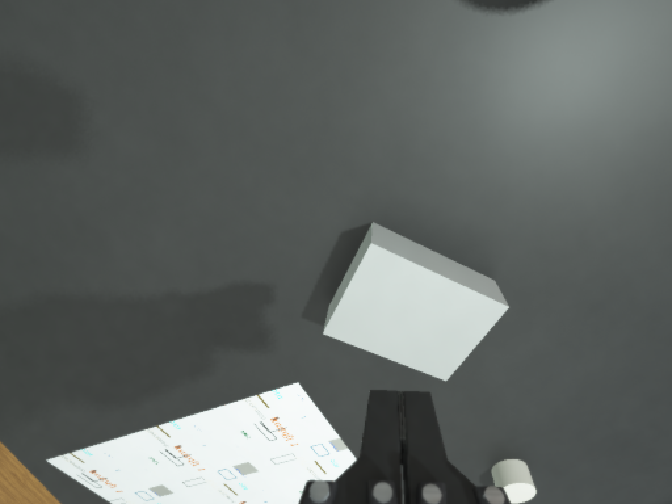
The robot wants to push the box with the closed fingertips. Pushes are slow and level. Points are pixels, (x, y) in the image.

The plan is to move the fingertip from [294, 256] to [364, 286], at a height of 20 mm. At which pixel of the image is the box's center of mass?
[411, 306]

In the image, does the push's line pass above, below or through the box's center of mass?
Through it

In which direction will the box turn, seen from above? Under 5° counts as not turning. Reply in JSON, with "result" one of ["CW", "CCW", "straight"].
{"result": "straight"}
